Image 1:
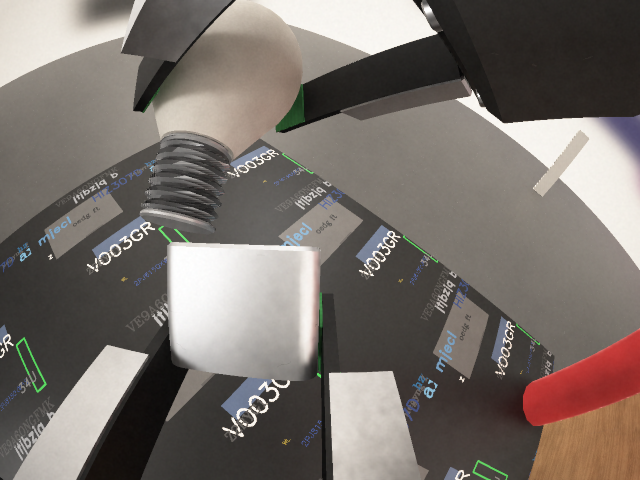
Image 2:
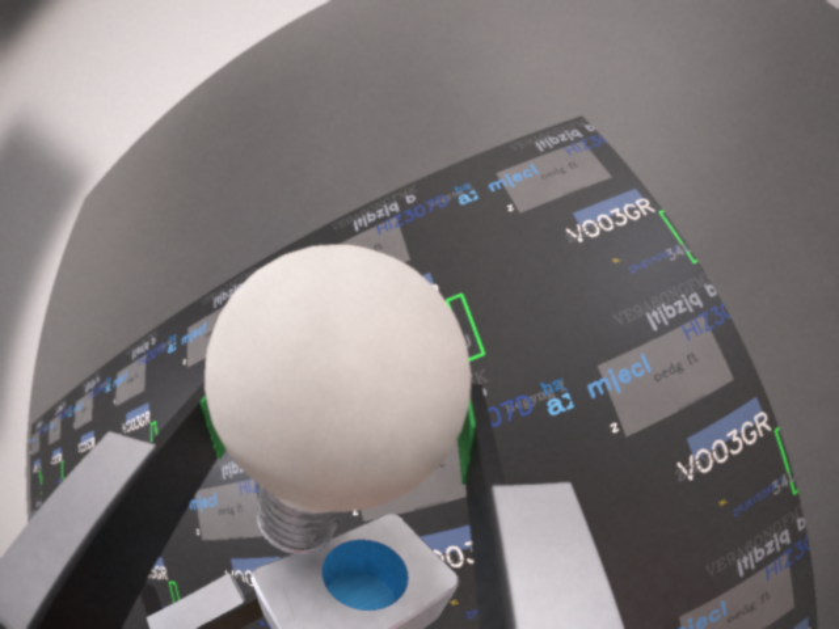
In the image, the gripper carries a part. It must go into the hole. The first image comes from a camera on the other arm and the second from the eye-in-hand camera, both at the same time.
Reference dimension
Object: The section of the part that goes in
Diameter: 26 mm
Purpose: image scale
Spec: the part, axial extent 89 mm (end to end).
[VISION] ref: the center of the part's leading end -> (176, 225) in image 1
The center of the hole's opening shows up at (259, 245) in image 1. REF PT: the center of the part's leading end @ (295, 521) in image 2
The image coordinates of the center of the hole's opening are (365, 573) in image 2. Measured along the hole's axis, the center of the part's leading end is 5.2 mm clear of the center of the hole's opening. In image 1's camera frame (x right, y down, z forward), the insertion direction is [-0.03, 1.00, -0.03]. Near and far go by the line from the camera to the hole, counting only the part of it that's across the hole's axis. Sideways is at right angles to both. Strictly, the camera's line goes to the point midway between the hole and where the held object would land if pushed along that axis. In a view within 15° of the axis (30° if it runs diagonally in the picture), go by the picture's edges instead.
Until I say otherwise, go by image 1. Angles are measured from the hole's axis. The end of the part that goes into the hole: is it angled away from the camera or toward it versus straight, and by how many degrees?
Toward the camera, 5°
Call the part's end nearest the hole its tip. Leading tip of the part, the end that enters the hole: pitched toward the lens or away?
Toward the lens
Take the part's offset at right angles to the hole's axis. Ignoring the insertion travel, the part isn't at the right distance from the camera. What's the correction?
Move it farther from the camera.
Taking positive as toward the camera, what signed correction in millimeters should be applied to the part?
-2 mm
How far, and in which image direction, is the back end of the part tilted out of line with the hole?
9° to the right
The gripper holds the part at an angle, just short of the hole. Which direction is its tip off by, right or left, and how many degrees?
Left, 9 degrees
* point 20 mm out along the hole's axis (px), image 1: (261, 184)
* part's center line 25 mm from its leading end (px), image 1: (196, 152)
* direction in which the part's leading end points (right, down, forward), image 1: [-0.15, 0.98, -0.16]
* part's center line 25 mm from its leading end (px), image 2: (308, 475)
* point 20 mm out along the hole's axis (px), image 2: (371, 541)
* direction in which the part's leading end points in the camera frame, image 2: [-0.36, 0.87, 0.35]
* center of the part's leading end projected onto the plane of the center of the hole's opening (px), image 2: (295, 530)
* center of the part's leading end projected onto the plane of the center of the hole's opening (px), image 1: (175, 242)
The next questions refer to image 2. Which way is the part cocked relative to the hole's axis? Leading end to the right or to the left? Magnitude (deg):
10° left
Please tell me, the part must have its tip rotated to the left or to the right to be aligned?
To the right.
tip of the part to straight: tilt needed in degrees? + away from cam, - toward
-2°
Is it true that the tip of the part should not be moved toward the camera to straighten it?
No
